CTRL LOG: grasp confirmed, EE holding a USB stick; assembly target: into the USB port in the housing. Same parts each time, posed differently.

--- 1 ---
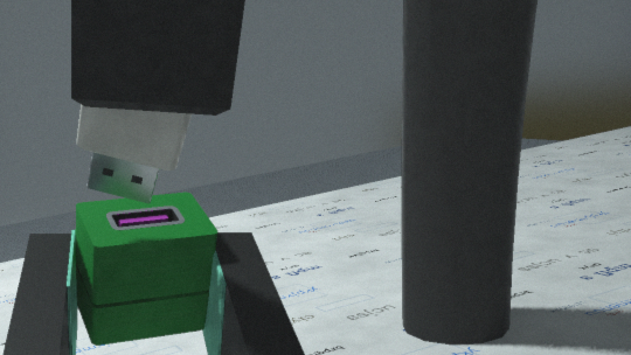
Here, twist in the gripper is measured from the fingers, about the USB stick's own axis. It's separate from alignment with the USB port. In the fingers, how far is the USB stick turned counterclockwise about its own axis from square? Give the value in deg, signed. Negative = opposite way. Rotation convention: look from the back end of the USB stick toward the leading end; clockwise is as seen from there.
-4

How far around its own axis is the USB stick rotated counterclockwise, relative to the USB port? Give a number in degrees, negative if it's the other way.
-26

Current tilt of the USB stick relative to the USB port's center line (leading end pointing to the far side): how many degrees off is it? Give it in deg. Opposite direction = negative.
20

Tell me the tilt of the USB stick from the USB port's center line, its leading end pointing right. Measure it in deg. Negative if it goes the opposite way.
-7

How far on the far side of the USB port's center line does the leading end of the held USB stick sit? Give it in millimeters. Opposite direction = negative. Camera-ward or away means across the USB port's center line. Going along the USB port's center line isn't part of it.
-1.5

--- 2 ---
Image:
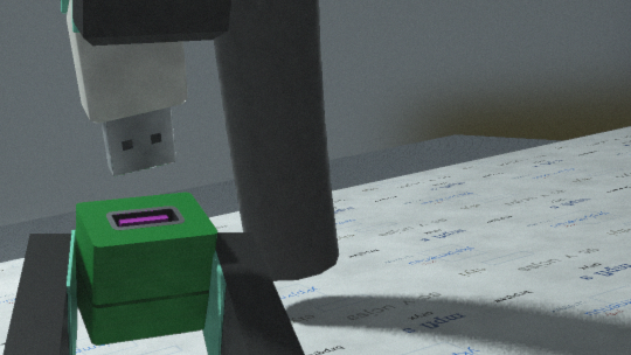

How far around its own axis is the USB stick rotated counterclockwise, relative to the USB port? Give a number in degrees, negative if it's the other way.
-2

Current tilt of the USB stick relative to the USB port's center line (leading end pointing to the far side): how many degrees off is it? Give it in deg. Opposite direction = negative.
3

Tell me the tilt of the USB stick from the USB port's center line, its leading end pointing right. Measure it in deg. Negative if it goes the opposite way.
10

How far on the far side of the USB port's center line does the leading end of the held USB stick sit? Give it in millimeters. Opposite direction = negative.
0.8

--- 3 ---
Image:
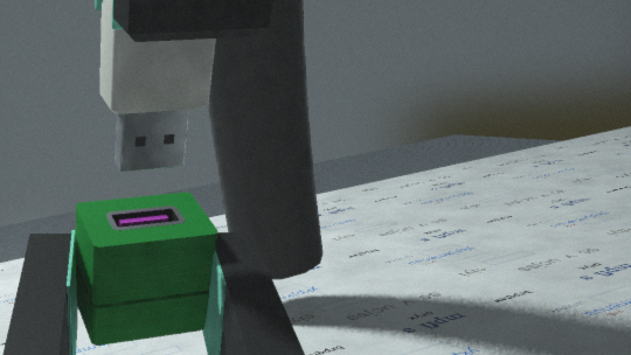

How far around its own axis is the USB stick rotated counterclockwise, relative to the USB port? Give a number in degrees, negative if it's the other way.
0

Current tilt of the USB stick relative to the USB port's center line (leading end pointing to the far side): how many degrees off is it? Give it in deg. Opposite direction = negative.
0

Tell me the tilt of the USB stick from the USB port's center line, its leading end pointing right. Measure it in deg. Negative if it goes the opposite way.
0

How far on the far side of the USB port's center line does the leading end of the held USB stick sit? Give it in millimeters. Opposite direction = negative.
0.0

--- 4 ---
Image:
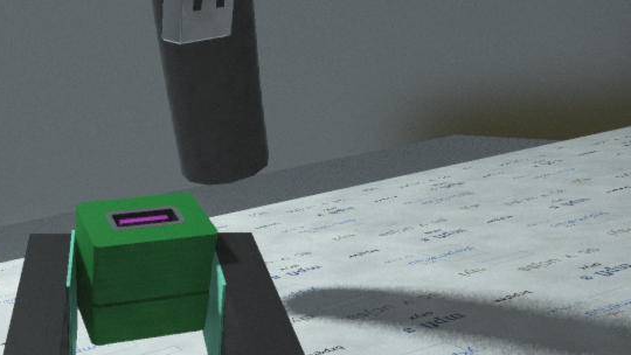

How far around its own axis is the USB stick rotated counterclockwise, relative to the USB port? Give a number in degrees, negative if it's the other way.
24

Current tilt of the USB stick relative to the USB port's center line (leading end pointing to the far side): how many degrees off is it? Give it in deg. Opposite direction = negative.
-6

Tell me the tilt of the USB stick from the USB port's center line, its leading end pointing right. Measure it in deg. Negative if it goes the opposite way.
2

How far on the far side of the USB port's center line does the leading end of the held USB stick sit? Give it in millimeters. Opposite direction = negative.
1.7
